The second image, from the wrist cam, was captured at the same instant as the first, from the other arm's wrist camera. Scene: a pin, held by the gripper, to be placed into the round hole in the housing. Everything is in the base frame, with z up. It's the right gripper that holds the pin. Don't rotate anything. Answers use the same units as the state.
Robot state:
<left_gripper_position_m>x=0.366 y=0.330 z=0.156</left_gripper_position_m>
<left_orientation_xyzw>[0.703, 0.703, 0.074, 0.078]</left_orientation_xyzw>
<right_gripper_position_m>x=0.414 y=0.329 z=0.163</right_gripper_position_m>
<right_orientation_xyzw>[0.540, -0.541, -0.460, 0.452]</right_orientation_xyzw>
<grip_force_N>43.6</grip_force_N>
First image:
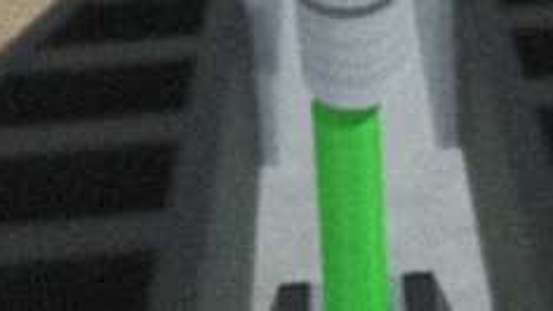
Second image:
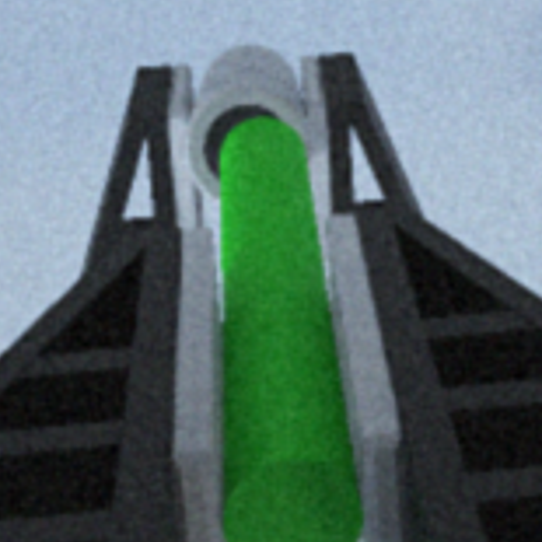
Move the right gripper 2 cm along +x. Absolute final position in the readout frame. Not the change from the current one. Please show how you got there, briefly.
Now at x=0.414 y=0.329 z=0.163
Move by x=0.020 y=0.000 z=0.000
x: 0.414 + 0.020 = 0.434
y: 0.329 + 0.000 = 0.329
z: 0.163 + 0.000 = 0.163
Answer: x=0.434 y=0.329 z=0.163
